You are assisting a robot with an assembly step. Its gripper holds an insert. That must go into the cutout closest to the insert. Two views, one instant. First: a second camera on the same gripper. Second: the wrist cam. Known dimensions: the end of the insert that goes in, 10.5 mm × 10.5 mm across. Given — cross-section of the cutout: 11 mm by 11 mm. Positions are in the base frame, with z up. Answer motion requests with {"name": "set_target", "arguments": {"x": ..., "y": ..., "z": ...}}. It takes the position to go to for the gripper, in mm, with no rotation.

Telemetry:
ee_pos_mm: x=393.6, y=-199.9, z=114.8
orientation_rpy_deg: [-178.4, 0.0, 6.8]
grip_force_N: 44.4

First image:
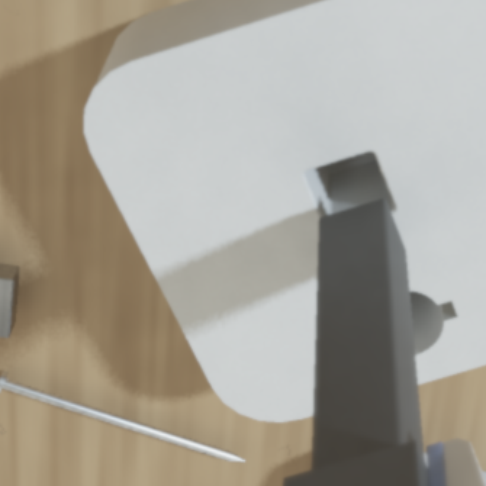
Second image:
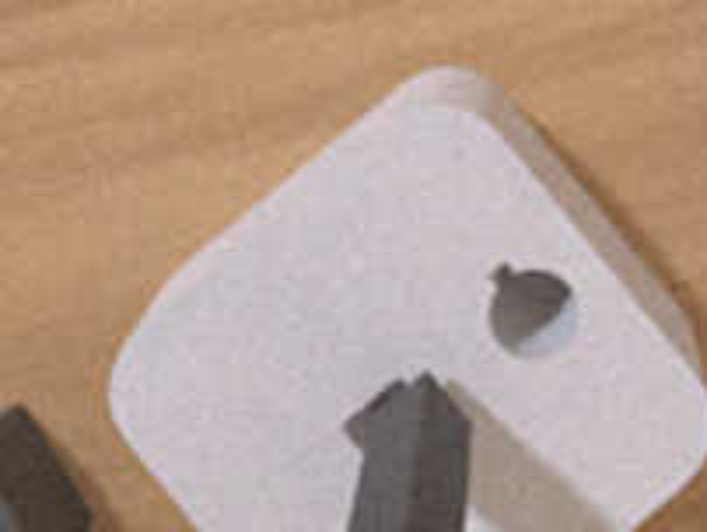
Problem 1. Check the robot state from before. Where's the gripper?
x=393.6, y=-199.9, z=114.8
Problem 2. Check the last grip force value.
44.4 N
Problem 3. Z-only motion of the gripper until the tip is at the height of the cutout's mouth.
{"name": "set_target", "arguments": {"x": 393.6, "y": -199.9, "z": 111.3}}
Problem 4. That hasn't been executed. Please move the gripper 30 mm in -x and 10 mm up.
{"name": "set_target", "arguments": {"x": 363.6, "y": -199.9, "z": 124.8}}
